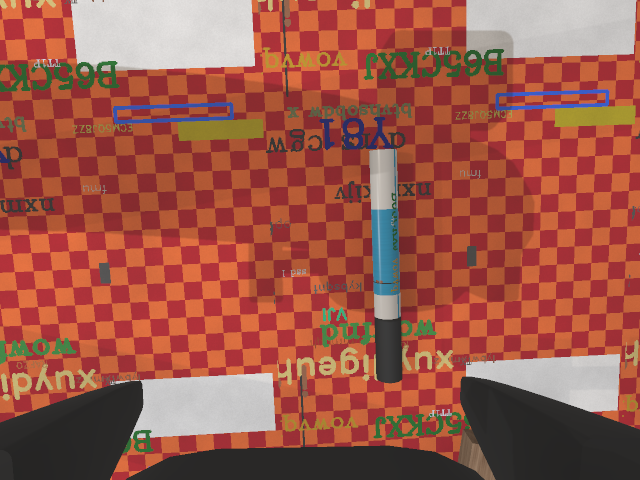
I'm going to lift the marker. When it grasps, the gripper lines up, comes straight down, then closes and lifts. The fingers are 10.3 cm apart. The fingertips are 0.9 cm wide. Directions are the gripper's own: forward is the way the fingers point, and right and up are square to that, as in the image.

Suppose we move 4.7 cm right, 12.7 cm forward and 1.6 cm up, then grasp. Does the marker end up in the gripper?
Yes.

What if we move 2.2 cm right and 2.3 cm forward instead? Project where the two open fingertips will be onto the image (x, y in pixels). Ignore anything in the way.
(224, 364) and (495, 361)

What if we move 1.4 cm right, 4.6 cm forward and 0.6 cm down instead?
(216, 357) and (454, 354)

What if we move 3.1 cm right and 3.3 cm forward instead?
(250, 354) and (506, 351)

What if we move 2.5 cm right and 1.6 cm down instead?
(223, 439) and (532, 433)
